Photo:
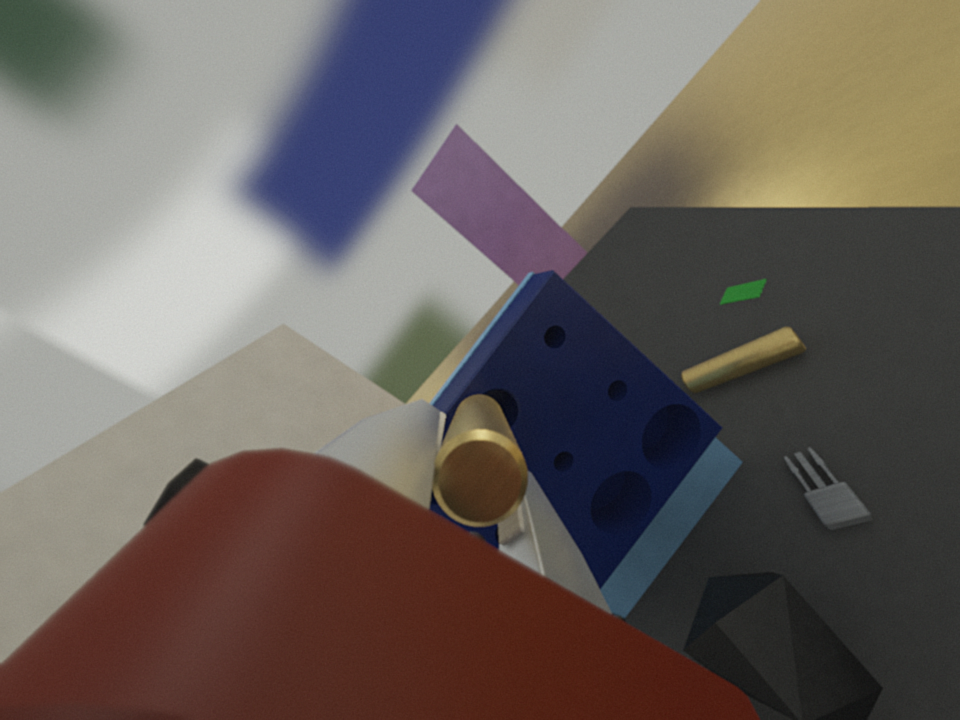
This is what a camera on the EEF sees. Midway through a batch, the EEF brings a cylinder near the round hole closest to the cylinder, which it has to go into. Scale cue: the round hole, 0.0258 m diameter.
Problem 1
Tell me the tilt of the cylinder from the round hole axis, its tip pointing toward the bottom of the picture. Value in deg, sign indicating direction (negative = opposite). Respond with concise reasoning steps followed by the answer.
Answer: Tip at (479, 417)
50 mm back along its center line: (479, 440)
If it were straight, that would be at (507, 460)
The difference has a component of 21.1 px toward the top of the picture
At about 2.46 px/mm, that's 21.1 / 2.46 = 8.6 mm
Its rear end leans asin(8.6 / 50) = 10° that way, so its tip points toward the bottom of the picture
Final answer: 10
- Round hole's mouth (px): (496, 413)
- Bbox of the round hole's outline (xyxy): [473, 390, 519, 435]
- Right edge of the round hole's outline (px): (519, 411)
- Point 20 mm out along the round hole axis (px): (507, 426)
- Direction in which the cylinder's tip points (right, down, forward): [0.00, 0.01, 1.00]
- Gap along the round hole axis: 4.9 mm
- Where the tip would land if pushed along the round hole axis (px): (477, 414)
